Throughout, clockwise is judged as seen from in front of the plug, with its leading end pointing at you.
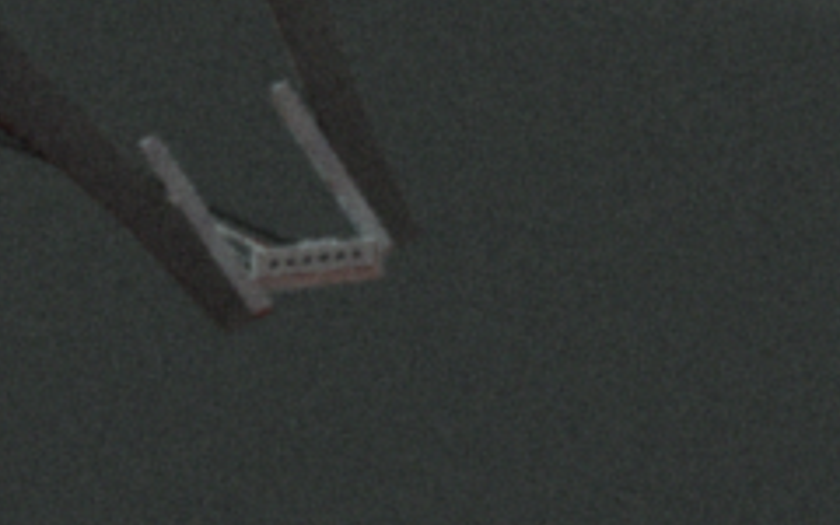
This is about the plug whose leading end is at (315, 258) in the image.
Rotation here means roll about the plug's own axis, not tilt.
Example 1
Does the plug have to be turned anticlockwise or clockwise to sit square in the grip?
Anticlockwise

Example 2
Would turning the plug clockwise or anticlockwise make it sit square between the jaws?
Anticlockwise
